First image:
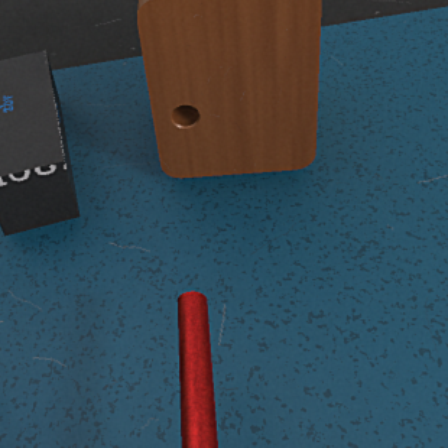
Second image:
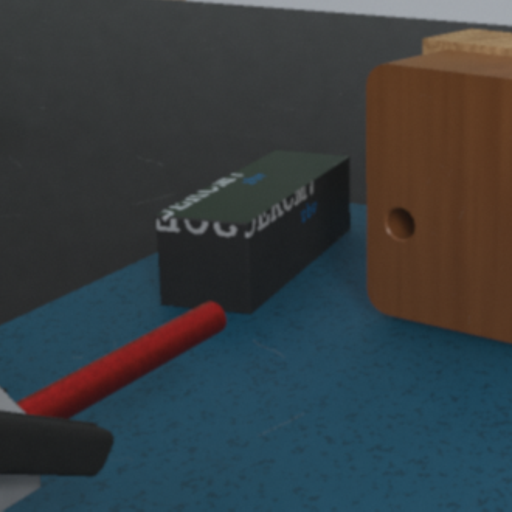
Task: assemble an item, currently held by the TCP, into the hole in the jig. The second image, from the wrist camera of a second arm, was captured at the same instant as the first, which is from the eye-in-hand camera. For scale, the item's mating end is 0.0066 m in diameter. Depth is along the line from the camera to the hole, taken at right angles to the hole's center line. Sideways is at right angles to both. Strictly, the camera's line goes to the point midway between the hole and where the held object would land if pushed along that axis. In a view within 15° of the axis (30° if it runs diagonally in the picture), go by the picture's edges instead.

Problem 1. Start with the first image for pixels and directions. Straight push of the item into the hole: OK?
Yes. It's lined up and straight, so push it straight in.
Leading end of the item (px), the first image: [192, 300]
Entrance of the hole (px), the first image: [185, 116]
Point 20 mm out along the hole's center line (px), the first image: [186, 158]
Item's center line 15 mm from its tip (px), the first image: [195, 366]
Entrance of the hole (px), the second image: [400, 224]
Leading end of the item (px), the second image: [213, 317]
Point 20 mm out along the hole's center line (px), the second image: [354, 246]
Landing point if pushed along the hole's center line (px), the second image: [401, 224]
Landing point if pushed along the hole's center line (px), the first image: [186, 116]
